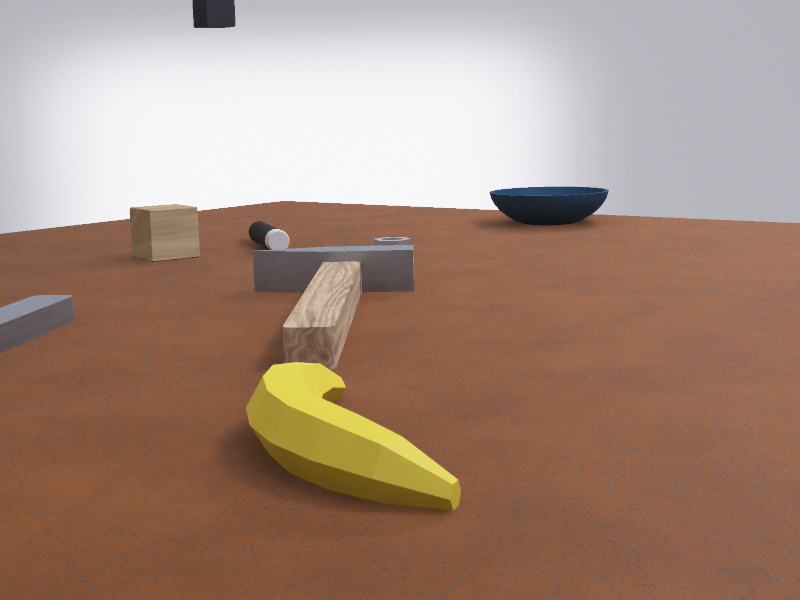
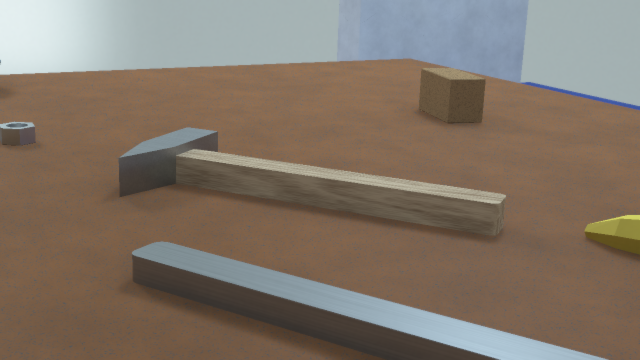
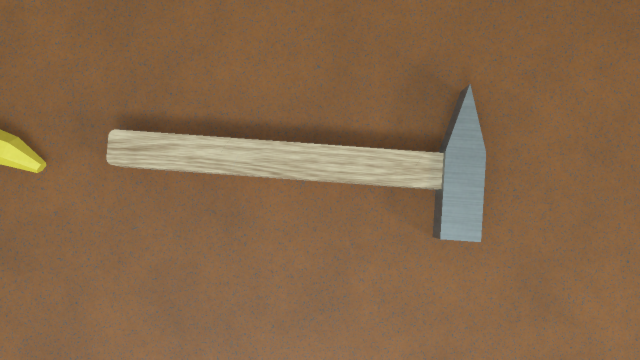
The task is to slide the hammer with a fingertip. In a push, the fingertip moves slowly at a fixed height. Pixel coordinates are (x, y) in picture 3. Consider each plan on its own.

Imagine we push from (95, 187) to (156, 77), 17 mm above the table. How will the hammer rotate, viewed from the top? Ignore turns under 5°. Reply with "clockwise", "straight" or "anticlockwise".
clockwise

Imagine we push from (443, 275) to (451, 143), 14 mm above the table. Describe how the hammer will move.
It slides, and turns counterclockwise by about 30° (seen from above).

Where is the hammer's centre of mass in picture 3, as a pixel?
(436, 175)

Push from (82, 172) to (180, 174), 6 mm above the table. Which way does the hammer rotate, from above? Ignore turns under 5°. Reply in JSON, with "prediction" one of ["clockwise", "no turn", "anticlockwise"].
{"prediction": "no turn"}

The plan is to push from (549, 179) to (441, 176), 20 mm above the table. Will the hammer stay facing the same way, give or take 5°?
Yes

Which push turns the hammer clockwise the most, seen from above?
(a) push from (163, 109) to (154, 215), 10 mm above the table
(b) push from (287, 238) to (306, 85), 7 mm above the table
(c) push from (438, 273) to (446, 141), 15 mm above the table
(b)
